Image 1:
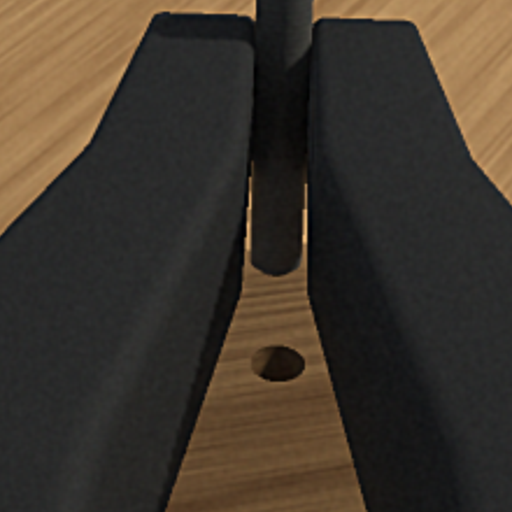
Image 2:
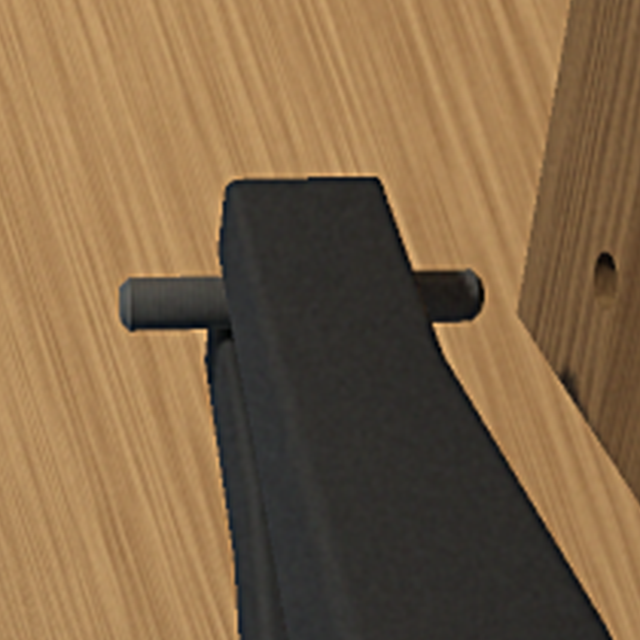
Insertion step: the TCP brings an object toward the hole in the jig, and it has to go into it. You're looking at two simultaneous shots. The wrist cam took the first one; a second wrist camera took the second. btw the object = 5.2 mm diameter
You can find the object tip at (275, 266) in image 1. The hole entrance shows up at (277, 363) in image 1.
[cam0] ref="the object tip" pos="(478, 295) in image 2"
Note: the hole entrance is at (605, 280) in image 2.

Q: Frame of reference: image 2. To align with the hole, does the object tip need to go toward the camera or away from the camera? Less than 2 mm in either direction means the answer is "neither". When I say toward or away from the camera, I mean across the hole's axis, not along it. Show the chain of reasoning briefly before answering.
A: Image 2: leading end at (478, 295), hole at (605, 280)
Image 1: leading end at (275, 266), hole at (277, 363)
Let g be the gap along the axis, d the offset away from image 2's camera, and s the offset downward in image 2
s ≈ 1.1 mm
In image 2 it looks 11.6 mm out along the axis: 0.93 g + 0.38 d = 11.6
In image 1 it looks -0.5 mm across the axis (right is positive): -0.7 d - 0.72 s = -0.5
Solving: g = 12.6 mm, d = -0.4 mm
Answer: neither

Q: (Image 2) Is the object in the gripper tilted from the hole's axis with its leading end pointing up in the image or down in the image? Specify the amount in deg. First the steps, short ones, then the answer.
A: Leading end at (478, 295)
30 mm back along its center line: (170, 303)
If it were straight, that would be at (170, 303)
The difference has a component of 0.0 px down in the image
At about 10.44 px/mm, that's 0.0 / 10.44 = 0.0 mm
Its tail end leans asin(0.0 / 30) = 0° that way
Answer: 0 deg

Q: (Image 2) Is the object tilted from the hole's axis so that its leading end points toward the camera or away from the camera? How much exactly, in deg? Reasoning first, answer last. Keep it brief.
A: If it were straight, the object would be seen about 72° from end-on
It's seen about 72° from end-on
Its tail end leans 72 - 72 = 0°
Answer: 0 deg

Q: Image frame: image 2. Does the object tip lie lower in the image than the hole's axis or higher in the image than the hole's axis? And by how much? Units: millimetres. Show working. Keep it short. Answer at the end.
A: Leading end at (478, 295), hole at (605, 280)
Gap along the axis ≈ 12.6 mm
Pushed straight in, it lands at (606, 291)
Its miss has a component of 11.0 px down in the image
Scale that way ≈ 10.29 px/mm
Offset = 11.0 / 10.29 = 1.1 mm
Answer: 1.1 mm lower
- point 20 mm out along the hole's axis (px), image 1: (283, 196)
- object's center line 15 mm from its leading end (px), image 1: (280, 131)
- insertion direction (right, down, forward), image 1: [-0.02, 0.92, 0.39]
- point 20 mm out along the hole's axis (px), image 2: (402, 286)
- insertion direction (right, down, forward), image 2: [1.00, -0.03, 0.05]
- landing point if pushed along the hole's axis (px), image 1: (271, 369)

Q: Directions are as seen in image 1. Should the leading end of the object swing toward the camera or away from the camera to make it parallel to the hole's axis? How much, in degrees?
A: 0 deg
